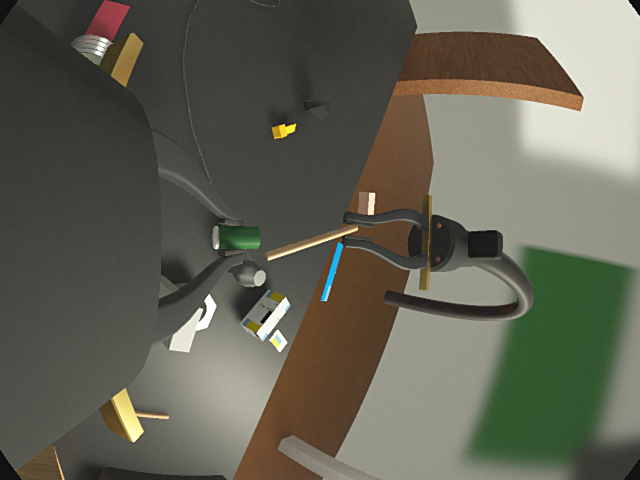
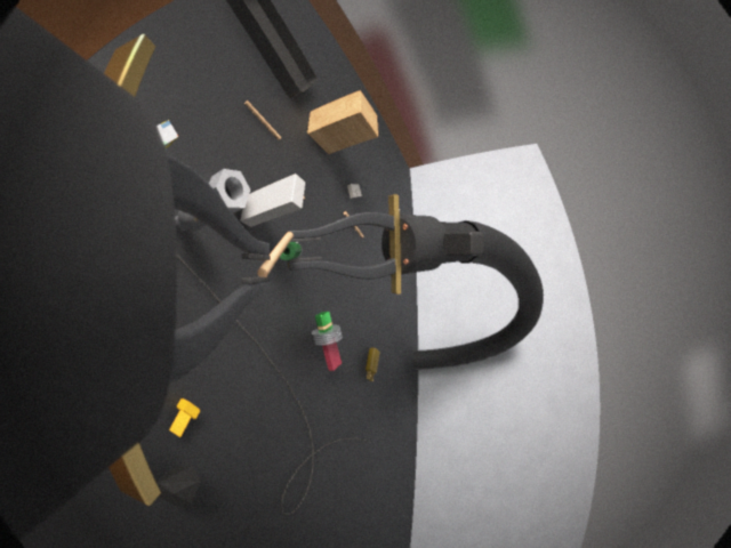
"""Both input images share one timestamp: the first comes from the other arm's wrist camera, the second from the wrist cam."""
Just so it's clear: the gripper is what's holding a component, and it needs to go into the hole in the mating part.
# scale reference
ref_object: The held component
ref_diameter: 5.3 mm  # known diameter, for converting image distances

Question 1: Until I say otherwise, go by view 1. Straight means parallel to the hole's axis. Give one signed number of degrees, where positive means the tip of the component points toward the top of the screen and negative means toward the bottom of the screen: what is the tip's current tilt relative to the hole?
-16
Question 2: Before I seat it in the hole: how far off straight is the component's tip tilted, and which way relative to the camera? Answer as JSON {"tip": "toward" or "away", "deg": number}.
{"tip": "away", "deg": 2}
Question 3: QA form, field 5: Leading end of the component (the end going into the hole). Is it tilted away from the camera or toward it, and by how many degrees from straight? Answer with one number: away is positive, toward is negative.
2°
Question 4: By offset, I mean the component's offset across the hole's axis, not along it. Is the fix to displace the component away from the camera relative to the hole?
Yes
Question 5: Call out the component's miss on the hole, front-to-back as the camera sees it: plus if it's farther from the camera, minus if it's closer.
-3.9 mm
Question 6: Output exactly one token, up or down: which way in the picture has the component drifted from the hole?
down
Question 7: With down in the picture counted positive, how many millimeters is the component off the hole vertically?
12.0 mm
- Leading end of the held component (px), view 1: [266, 256]
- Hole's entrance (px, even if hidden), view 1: [257, 237]
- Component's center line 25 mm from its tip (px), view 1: [301, 245]
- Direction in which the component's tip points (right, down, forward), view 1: [-0.83, 0.27, -0.49]
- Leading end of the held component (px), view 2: [289, 235]
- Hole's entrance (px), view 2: [286, 251]
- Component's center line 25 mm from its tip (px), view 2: [282, 245]
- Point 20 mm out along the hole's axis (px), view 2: [279, 252]
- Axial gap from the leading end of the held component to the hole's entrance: 4.7 mm
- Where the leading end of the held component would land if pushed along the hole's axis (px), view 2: [291, 235]
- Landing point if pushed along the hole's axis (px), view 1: [259, 256]
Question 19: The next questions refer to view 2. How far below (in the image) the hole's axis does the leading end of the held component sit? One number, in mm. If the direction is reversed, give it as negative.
-12.0
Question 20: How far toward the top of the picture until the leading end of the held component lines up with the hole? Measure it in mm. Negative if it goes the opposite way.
-12.0
